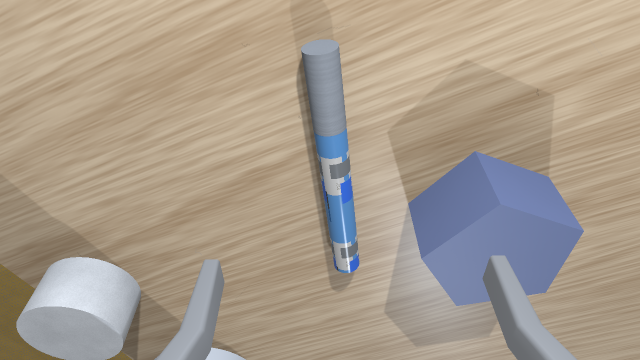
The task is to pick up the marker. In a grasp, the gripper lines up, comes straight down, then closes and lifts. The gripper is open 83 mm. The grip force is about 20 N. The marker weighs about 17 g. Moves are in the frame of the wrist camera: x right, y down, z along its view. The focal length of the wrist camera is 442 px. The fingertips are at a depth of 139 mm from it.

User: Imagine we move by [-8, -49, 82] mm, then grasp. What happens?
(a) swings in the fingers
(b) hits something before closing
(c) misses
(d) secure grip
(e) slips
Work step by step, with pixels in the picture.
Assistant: Open fingertips: [243, 139] and [409, 137]
Their height above the table: 4 mm
Way in: clear.
The fingers overlap it by 12 mm from their tips.
Width at the pads: 17 mm
Once gripped, the pads press on it about 5° from head-on.
Weight: about 17 g
Center of mass: [335, 174], 20 mm horizontally from the middle of where it's gripped
The pads can hold that.
Answer: d
